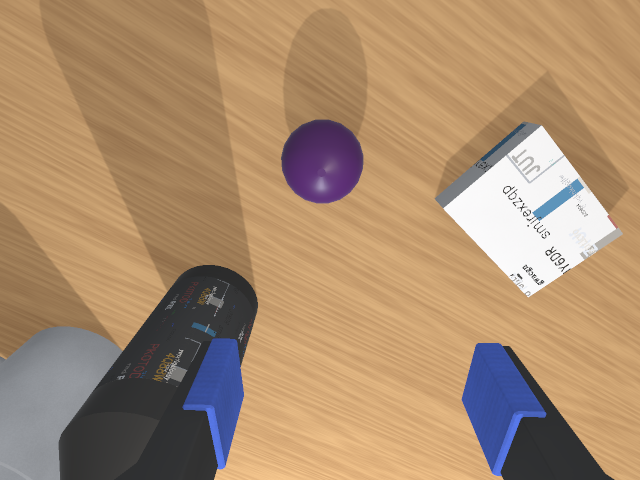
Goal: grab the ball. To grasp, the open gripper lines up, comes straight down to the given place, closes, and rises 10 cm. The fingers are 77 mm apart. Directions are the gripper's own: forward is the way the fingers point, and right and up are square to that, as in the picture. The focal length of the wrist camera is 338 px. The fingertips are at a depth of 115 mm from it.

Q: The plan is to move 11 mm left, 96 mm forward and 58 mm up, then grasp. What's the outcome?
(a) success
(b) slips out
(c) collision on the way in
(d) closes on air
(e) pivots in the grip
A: a

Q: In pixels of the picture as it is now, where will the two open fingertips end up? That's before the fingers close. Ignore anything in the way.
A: [251, 145] and [398, 146]

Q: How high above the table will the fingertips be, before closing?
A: 19 mm

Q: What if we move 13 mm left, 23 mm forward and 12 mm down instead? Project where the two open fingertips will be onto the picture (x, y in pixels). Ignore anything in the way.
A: [224, 347] and [409, 350]

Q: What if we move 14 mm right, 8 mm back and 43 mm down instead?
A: [284, 469] and [491, 473]

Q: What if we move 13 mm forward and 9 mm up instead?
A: [247, 322] and [458, 325]

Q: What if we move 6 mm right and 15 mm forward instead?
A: [266, 339] and [470, 342]
